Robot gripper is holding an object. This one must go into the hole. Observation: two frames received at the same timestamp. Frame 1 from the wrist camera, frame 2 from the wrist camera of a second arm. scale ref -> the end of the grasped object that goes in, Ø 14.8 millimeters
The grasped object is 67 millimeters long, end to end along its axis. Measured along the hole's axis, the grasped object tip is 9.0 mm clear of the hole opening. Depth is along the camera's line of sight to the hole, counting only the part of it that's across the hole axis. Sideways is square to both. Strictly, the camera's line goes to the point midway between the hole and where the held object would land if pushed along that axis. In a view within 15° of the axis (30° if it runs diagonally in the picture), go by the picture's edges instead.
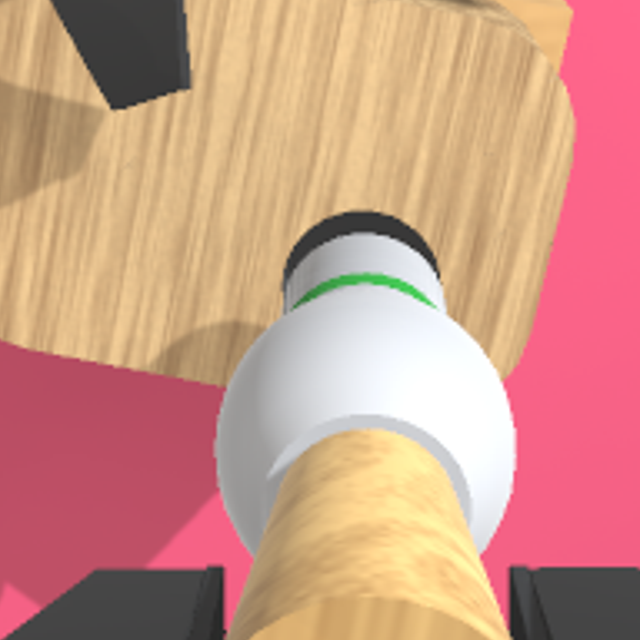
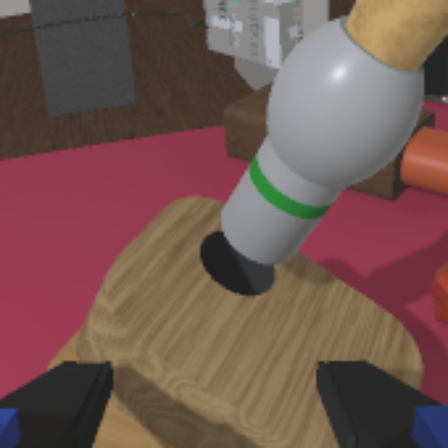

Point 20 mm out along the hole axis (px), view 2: (288, 187)
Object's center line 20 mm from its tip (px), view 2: (313, 150)
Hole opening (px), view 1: (361, 286)
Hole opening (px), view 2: (238, 262)
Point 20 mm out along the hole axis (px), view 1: (362, 361)

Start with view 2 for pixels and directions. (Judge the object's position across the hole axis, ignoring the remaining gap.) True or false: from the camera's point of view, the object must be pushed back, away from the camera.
True

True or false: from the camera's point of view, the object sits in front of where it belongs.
True
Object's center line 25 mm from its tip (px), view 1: (365, 417)
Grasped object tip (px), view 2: (257, 233)
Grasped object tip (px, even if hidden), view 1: (363, 308)
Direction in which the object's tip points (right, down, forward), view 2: [-0.39, 0.69, 0.60]
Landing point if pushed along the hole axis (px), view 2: (236, 264)
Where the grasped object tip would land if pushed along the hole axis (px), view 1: (363, 278)

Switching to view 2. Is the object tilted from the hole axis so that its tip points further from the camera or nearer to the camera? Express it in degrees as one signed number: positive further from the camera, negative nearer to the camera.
0

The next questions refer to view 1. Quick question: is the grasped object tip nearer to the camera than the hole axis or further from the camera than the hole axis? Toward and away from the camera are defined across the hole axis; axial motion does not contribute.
Nearer

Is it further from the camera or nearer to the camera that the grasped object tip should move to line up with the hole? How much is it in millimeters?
1 mm further
